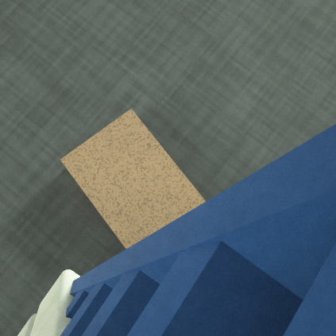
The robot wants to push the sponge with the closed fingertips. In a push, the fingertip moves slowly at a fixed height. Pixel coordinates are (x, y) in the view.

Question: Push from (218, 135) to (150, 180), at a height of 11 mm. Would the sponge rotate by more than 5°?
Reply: No.
